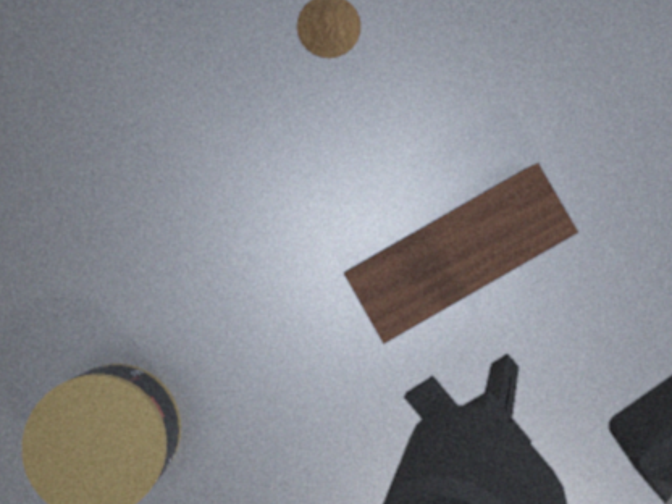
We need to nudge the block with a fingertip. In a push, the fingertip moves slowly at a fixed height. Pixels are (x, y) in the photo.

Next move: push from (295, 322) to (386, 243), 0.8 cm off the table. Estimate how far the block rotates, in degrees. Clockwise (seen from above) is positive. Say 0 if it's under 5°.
12
